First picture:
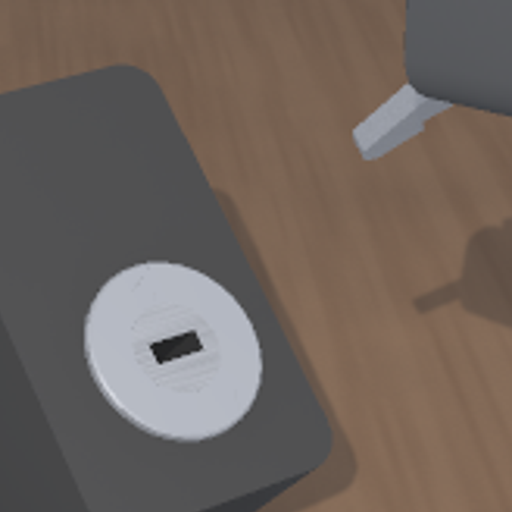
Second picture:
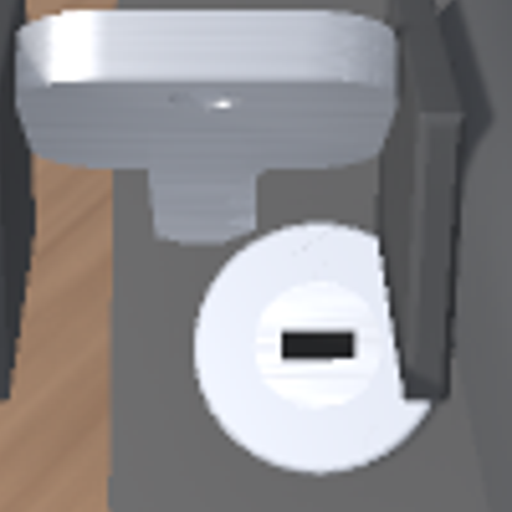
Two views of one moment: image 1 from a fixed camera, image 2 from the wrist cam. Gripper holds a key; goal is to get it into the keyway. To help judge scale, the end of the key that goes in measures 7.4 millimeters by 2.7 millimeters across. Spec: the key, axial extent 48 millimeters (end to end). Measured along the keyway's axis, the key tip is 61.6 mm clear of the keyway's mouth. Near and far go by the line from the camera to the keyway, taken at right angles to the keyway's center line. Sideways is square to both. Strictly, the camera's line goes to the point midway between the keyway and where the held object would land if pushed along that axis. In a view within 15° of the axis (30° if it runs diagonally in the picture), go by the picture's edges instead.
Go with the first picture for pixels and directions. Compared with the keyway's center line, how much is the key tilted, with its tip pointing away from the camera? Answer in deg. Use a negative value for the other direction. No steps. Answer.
-7
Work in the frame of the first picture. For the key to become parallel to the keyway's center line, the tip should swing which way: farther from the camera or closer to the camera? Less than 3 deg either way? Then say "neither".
farther
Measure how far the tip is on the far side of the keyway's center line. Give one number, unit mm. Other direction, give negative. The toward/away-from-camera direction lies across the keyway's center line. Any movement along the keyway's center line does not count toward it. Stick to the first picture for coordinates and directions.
-4
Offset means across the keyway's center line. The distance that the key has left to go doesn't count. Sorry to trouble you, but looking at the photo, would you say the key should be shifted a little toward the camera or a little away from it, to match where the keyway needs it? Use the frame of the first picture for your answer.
away
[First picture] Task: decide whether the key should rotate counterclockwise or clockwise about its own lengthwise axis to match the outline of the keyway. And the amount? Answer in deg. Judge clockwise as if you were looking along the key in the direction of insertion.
0 deg
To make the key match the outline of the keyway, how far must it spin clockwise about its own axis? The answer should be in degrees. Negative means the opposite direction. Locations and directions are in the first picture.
0
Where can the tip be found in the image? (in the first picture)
(366, 148)
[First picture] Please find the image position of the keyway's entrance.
(176, 347)
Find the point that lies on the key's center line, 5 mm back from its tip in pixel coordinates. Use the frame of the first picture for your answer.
(392, 126)
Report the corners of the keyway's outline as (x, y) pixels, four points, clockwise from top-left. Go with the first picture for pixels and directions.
(148, 344), (194, 329), (204, 349), (158, 364)
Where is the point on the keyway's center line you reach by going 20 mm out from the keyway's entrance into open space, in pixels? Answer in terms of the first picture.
(237, 289)
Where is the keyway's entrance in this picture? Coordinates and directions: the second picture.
(317, 344)
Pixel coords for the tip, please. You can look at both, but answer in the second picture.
(205, 226)
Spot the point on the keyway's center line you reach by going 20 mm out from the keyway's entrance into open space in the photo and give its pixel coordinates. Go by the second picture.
(302, 314)
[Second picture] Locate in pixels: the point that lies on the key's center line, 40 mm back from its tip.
(206, 83)
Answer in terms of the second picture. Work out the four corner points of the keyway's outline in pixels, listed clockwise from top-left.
(280, 330), (354, 329), (355, 359), (280, 360)
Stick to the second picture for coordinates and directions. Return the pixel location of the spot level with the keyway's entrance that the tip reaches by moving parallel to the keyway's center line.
(280, 344)
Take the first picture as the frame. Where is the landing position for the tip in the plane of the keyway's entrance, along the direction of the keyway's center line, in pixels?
(153, 354)
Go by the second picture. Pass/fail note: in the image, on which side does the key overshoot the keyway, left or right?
Left
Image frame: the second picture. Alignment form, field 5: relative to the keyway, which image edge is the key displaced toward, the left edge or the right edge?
Left edge
